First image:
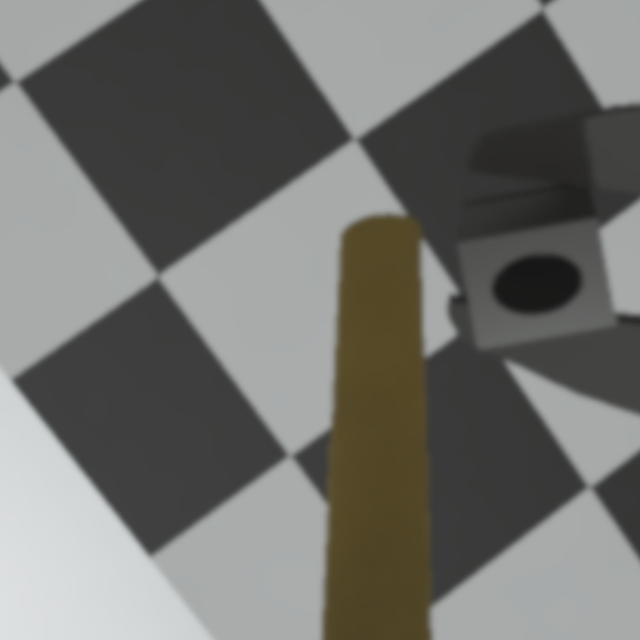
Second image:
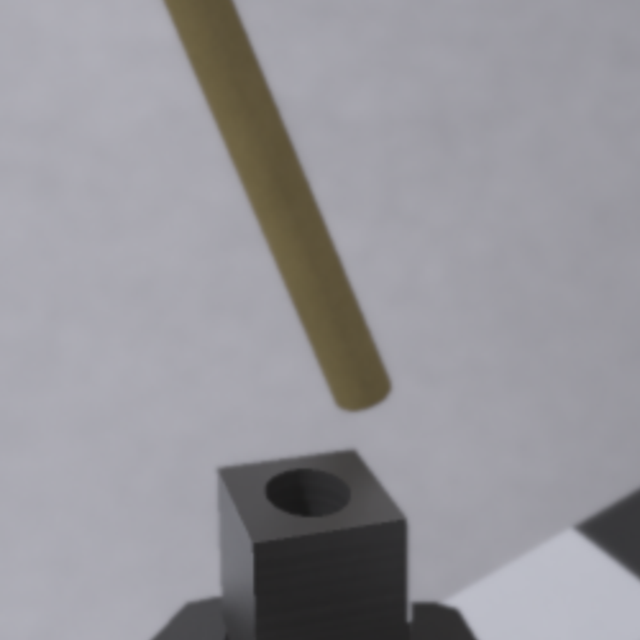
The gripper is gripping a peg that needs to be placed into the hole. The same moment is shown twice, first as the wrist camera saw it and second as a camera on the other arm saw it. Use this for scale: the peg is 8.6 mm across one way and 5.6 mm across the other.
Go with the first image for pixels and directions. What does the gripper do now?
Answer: Swing the peg's back end 4° left and 20° closer to the camera, pivoting on its tip. Move the peg 17 mm right and 5 mm farther from the camera. Then guide it straight in.
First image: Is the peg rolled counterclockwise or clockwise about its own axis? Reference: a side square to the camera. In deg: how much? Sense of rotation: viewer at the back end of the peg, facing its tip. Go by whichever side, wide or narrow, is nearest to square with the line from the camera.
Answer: counterclockwise, 12°
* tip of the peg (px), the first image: (380,235)
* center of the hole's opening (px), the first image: (537,284)
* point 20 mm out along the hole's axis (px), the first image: (543,345)
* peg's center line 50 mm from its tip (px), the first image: (376,605)
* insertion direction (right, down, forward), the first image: [0.00, -0.17, 0.99]
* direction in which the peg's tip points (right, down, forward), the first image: [-0.06, -0.51, 0.86]
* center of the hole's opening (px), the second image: (307,491)
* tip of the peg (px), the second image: (362,391)
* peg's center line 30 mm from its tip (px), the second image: (239,97)
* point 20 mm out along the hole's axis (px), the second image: (301,250)
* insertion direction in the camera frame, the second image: [0.01, 0.99, 0.15]
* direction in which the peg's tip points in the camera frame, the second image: [0.35, 0.91, 0.24]
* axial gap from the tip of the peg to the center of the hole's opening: 2 mm
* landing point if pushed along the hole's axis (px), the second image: (363,415)
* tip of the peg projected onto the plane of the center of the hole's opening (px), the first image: (382,229)
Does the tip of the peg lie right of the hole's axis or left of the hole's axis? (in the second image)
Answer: right
